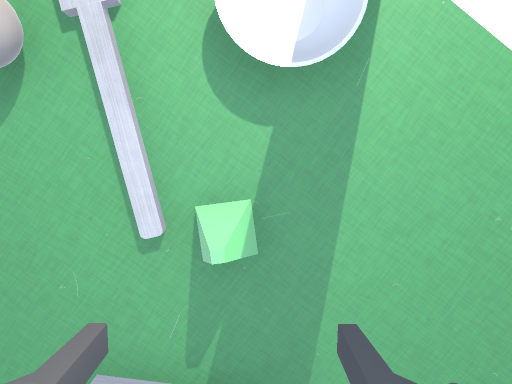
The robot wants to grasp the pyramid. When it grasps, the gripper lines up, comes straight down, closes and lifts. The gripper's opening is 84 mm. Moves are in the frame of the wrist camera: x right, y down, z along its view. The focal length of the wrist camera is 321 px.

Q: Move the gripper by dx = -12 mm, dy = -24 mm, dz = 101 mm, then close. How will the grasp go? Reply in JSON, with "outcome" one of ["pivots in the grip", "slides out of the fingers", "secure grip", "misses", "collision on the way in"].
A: {"outcome": "secure grip"}

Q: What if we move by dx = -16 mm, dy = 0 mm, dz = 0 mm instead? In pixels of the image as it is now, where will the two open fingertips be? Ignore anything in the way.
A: (64, 339) and (294, 339)

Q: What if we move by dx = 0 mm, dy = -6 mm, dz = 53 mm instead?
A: (154, 281) and (312, 282)

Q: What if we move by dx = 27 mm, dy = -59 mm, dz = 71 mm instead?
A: (209, 181) and (351, 183)
